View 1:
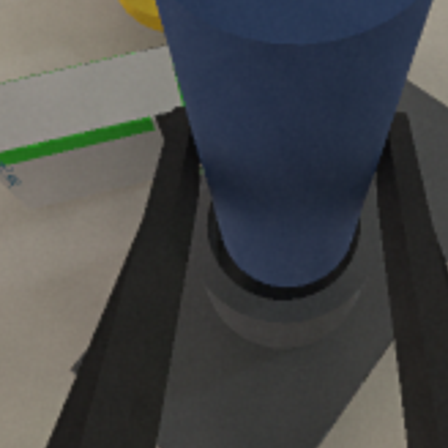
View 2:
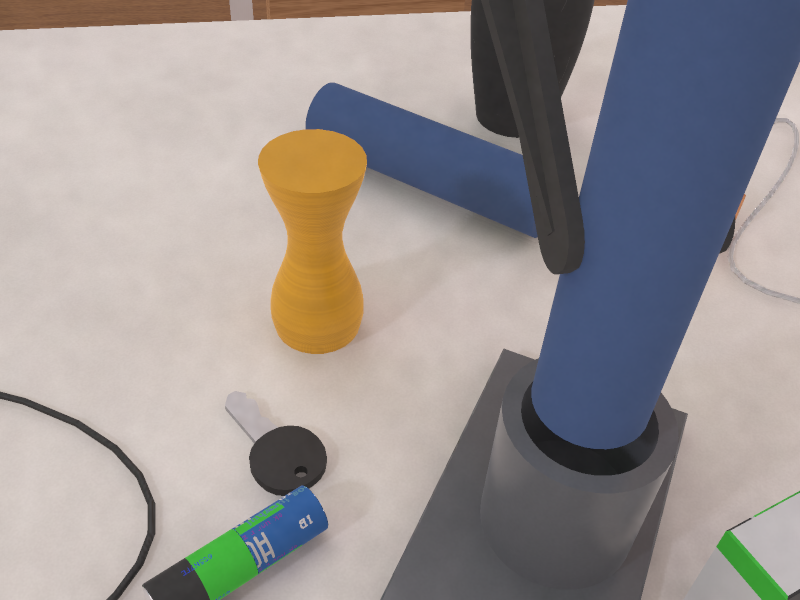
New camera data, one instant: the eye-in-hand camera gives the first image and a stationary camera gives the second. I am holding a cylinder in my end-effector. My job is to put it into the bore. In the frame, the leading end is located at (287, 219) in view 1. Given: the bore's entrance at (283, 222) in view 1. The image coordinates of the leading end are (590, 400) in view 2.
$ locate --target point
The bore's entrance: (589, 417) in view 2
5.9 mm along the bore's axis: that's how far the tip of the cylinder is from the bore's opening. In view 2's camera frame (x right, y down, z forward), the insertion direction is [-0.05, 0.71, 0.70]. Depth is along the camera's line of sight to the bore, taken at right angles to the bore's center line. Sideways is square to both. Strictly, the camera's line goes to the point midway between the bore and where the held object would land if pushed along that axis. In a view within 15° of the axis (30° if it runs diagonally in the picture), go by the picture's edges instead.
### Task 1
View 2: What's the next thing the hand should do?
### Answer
It's lined up and straight, so slide it straight in.
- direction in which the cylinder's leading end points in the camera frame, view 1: [0.01, 0.38, 0.93]
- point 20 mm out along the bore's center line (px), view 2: (607, 364)
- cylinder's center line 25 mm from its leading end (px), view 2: (613, 329)
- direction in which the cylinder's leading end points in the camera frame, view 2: [-0.05, 0.71, 0.70]
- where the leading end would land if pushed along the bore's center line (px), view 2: (585, 415)
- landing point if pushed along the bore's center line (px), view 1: (287, 226)
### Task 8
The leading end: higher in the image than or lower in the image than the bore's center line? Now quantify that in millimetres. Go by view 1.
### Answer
lower, 0.8 mm
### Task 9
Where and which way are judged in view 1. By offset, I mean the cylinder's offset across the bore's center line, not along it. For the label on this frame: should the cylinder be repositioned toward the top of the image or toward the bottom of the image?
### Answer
Top
